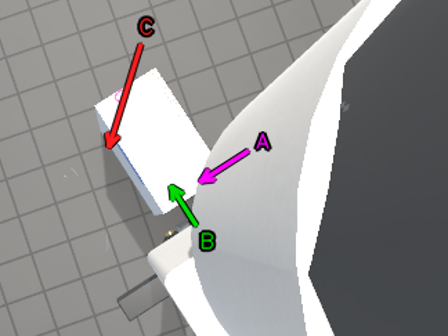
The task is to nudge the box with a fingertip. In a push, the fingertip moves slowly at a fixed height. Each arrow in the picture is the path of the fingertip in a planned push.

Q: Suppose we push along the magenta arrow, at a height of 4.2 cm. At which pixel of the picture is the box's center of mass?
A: (154, 150)

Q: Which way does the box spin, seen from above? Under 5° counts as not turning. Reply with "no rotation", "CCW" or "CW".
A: CW
